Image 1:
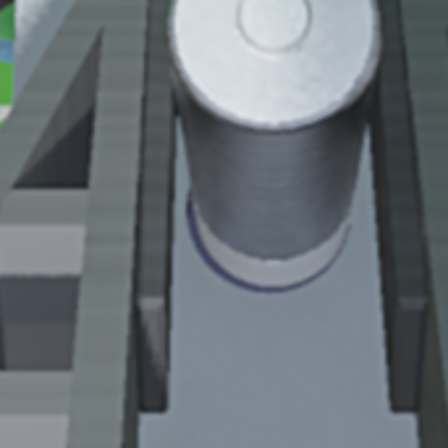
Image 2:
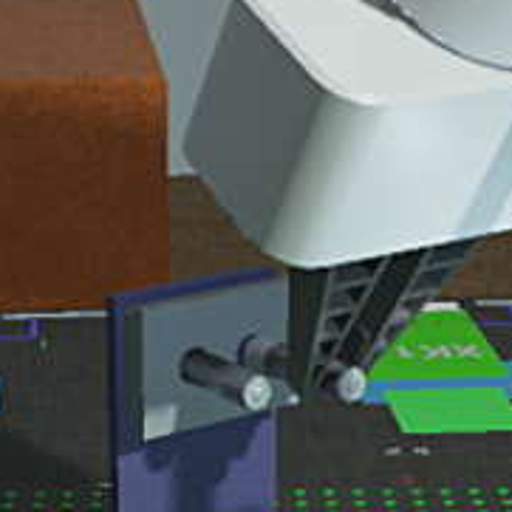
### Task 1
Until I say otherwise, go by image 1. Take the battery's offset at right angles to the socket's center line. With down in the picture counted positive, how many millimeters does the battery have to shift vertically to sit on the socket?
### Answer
-1 mm
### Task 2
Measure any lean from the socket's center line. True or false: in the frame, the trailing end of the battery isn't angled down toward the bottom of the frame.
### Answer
False
